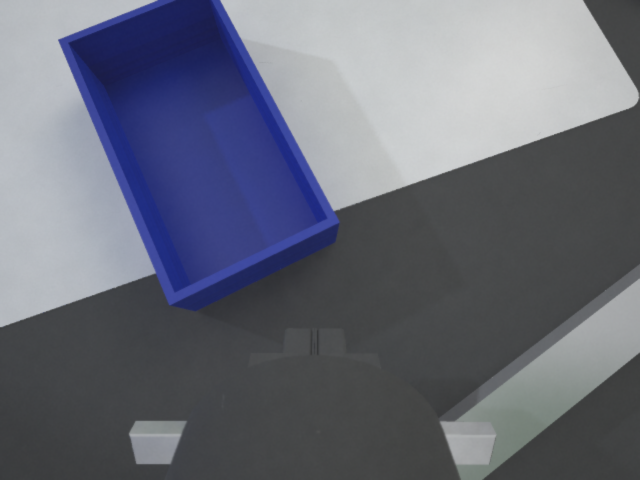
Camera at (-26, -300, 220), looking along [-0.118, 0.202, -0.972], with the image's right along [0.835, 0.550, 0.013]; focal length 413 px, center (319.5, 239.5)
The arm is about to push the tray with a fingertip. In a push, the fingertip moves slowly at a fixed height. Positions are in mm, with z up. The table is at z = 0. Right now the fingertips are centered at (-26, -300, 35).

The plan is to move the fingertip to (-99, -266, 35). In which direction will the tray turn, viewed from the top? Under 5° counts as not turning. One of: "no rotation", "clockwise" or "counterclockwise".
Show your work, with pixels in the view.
The push goes from (314, 339) to (227, 190).
In the view, it goes mostly up.
The center of mass is at (205, 150). Projected to the push's height, it's at (194, 131).
The push's line passes through the center of mass.
Pushing up, through the center of mass, slides it with almost no turn.
Answer: no rotation
